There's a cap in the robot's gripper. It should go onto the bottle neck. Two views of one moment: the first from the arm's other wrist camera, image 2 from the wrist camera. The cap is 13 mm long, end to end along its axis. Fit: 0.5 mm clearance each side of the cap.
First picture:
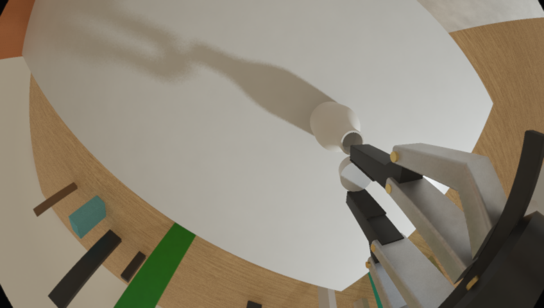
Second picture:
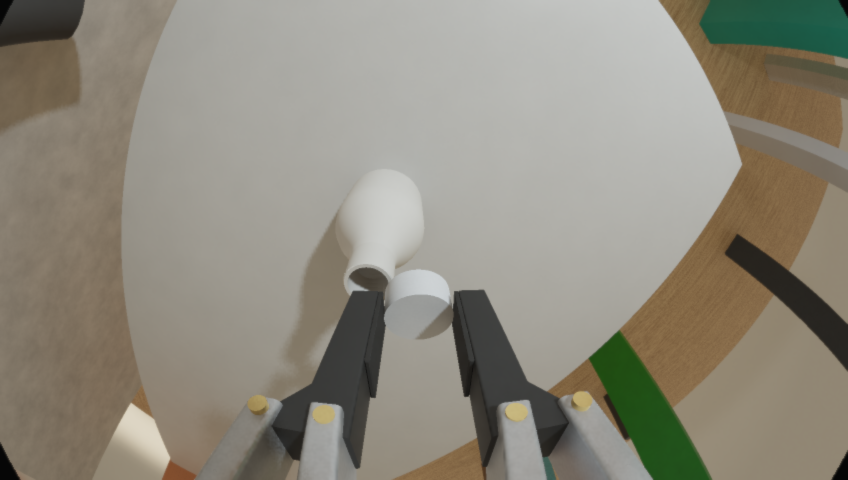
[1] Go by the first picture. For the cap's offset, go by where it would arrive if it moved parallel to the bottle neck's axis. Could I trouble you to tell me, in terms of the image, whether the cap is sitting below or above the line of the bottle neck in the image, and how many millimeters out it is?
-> Below, 19.6 mm
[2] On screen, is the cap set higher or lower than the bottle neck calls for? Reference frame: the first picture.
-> lower
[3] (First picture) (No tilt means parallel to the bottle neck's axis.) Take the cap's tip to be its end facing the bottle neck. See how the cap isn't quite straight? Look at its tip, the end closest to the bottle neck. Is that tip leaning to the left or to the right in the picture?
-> Right
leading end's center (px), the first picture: (353, 169)
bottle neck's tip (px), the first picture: (352, 142)
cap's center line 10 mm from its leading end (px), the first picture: (355, 175)
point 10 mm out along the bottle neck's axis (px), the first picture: (356, 146)
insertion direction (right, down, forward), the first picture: [0.09, -0.32, 0.94]
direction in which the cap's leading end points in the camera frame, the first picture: [0.20, -0.35, 0.92]
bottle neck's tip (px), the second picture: (368, 284)
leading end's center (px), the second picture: (417, 293)
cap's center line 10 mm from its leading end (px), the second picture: (418, 312)
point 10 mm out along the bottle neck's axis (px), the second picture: (365, 300)
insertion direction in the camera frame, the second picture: [-0.05, -0.44, 0.90]
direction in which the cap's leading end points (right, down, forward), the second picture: [-0.07, -0.54, 0.84]
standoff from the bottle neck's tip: 6.2 mm
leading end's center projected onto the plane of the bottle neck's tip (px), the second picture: (416, 284)
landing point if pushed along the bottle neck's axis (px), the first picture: (351, 166)
